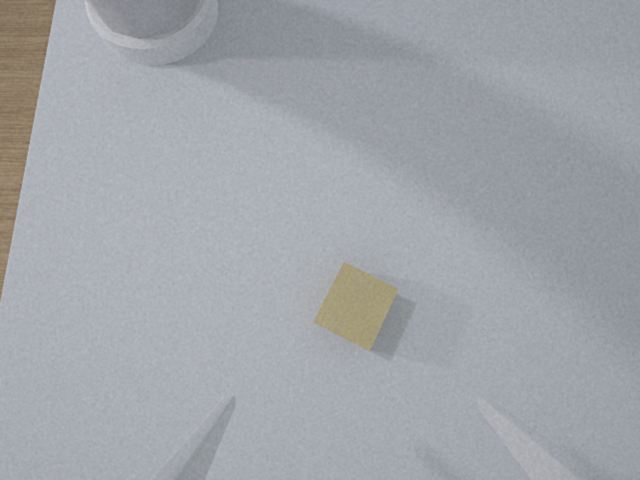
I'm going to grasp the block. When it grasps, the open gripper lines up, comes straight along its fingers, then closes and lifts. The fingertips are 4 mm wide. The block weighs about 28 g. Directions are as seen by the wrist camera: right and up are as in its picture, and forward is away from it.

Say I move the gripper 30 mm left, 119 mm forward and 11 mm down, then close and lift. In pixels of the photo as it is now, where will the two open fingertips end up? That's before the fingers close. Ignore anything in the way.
[227, 339] and [348, 339]

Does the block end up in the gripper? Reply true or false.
false

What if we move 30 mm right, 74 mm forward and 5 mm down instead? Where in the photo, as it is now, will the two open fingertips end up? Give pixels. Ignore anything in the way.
[329, 351] and [479, 351]

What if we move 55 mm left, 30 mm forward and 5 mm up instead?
[105, 356] and [298, 356]

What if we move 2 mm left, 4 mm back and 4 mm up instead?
[226, 393] and [475, 394]
